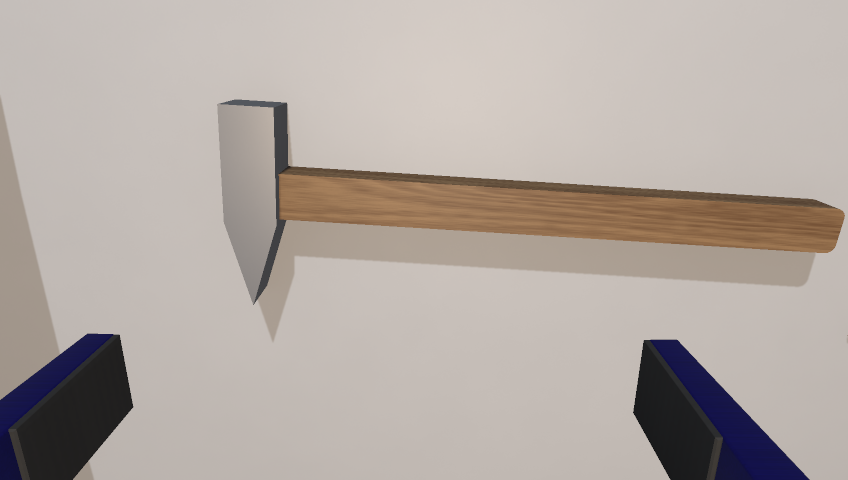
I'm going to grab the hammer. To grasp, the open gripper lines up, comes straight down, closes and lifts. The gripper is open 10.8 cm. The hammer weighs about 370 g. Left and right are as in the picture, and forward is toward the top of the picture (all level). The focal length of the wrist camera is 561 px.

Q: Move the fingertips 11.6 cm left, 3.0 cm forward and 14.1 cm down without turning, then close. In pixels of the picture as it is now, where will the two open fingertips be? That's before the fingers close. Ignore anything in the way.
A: (17, 133) and (263, 134)

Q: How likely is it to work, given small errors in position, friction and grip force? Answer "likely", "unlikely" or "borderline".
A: unlikely
